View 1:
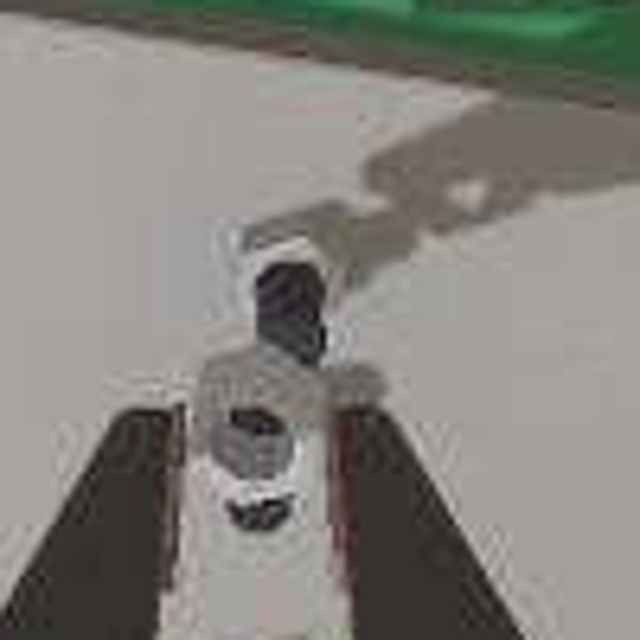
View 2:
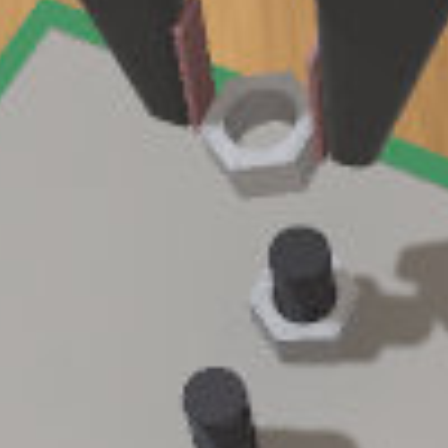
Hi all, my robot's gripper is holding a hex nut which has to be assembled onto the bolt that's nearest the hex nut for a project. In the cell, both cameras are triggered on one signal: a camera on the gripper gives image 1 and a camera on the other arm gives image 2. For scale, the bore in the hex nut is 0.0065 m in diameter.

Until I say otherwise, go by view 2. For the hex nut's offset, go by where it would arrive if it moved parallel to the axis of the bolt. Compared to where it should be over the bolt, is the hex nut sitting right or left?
left
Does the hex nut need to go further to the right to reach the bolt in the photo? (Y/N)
Y
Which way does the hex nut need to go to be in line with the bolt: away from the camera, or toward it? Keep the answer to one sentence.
It needs to go toward the camera.
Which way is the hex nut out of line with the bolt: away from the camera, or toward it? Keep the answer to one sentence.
It is out of line away from the camera.
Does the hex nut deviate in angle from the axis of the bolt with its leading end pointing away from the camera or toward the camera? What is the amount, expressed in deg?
toward, 2 deg
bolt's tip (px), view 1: [291, 347]
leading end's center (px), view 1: [259, 400]
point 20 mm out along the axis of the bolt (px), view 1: [299, 512]
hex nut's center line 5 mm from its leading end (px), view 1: [251, 443]
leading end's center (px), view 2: [272, 151]
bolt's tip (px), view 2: [299, 251]
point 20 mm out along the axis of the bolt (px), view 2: [284, 134]
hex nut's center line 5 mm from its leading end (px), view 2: [260, 119]
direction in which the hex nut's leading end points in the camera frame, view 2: [0.18, 0.52, 0.84]
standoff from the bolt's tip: 11.4 mm
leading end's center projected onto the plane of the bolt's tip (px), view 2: [281, 216]
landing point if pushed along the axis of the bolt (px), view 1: [258, 315]
